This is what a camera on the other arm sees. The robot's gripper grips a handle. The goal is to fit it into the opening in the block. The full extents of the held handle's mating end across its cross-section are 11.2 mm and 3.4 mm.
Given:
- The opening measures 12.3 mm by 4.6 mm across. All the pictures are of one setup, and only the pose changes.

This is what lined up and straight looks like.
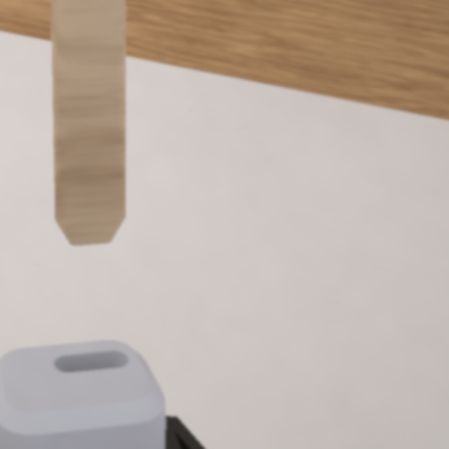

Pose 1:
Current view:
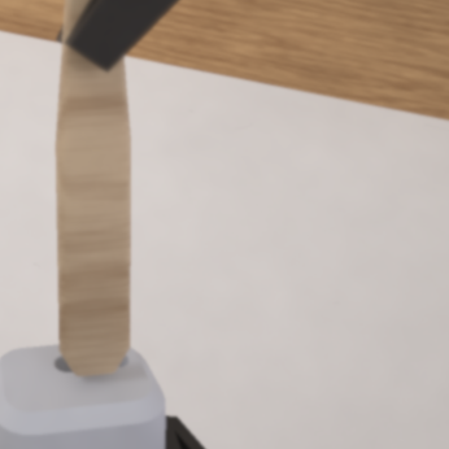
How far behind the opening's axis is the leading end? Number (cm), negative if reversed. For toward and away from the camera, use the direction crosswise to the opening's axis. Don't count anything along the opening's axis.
-0.40
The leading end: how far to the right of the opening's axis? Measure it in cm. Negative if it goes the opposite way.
0.05
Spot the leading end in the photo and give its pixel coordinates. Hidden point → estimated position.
(94, 370)

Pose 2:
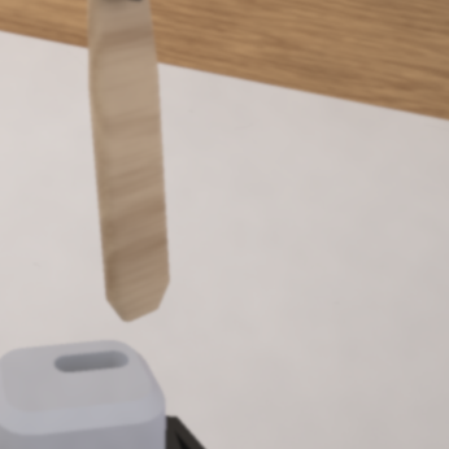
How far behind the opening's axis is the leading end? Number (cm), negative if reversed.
-0.32
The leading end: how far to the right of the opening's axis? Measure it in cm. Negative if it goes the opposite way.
0.75
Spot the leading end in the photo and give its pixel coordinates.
(139, 312)

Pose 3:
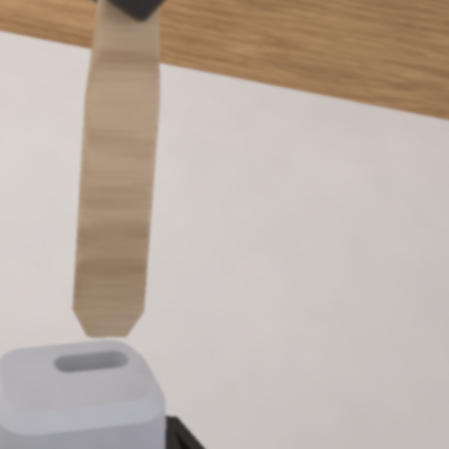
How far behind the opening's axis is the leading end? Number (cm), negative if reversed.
-0.39
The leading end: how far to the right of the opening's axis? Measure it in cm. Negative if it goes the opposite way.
0.24
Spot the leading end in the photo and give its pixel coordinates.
(106, 333)

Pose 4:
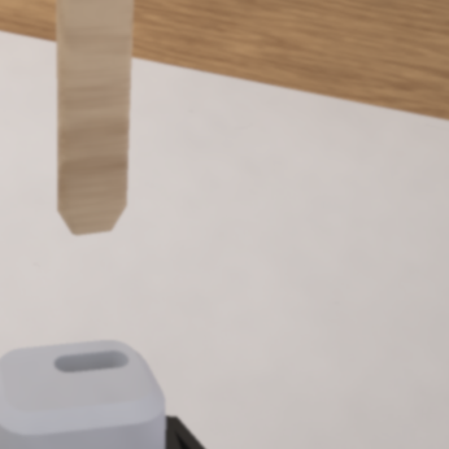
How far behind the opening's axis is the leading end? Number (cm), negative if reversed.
-0.01
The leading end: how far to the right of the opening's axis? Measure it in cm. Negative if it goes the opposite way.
0.02
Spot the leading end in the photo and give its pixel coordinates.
(91, 230)
